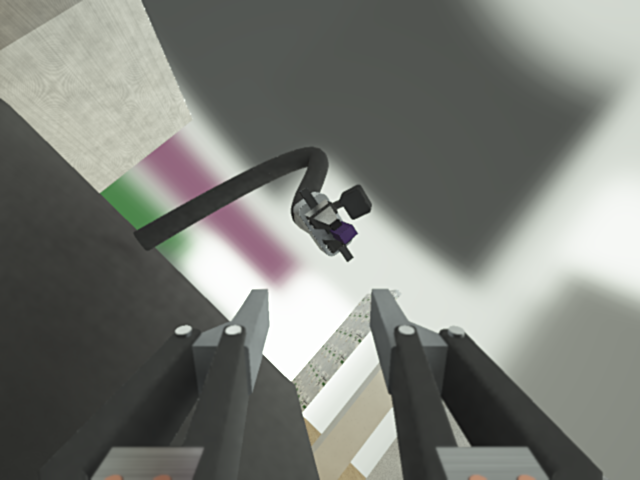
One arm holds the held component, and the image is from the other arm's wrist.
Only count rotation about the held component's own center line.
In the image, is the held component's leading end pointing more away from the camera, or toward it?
toward
